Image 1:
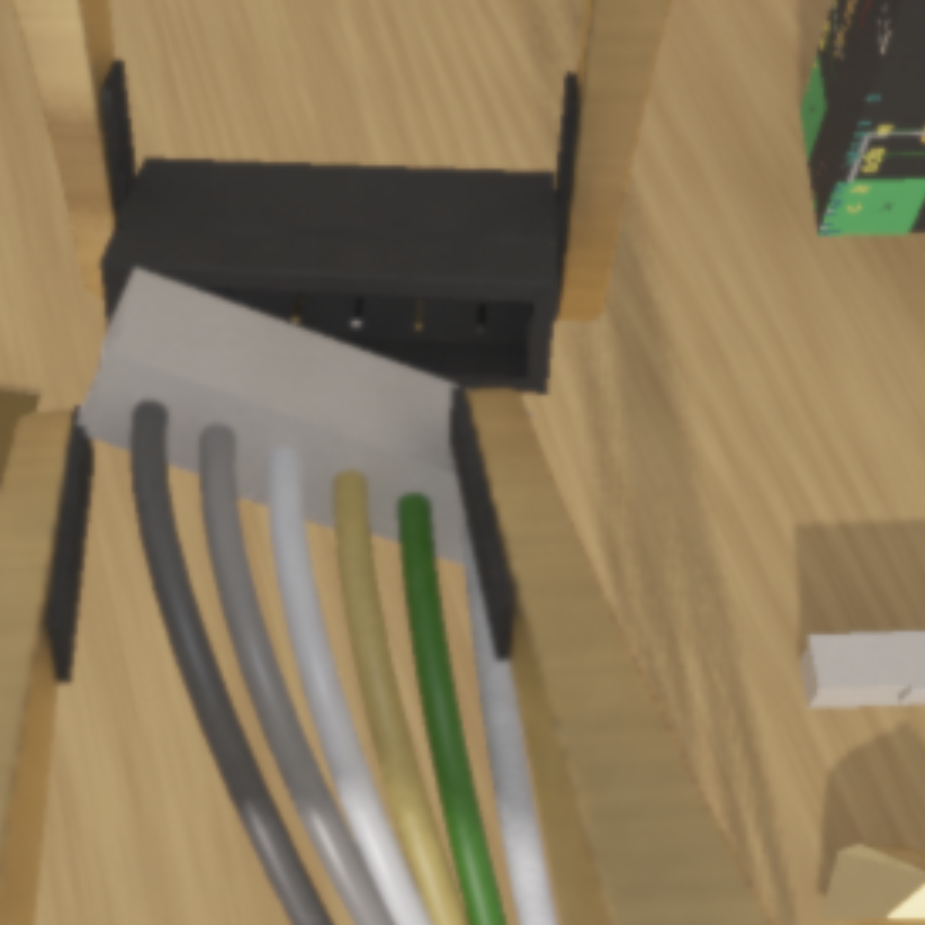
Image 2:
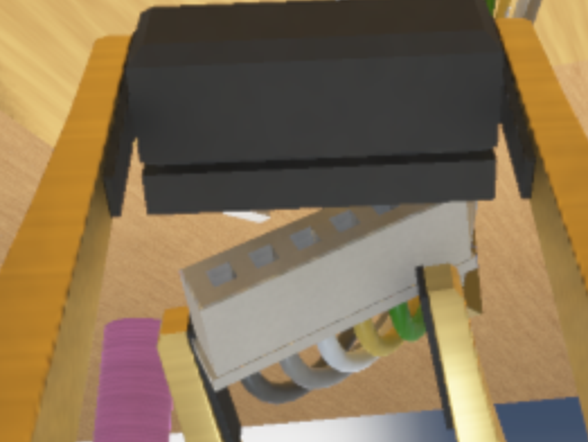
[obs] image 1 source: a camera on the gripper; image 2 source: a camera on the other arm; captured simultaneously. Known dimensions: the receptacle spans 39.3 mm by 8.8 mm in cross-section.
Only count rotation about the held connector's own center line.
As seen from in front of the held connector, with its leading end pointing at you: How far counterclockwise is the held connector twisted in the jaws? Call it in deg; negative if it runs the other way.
25

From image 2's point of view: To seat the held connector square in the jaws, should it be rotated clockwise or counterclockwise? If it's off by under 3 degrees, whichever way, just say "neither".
Clockwise

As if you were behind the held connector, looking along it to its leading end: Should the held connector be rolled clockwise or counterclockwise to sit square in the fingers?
Counterclockwise
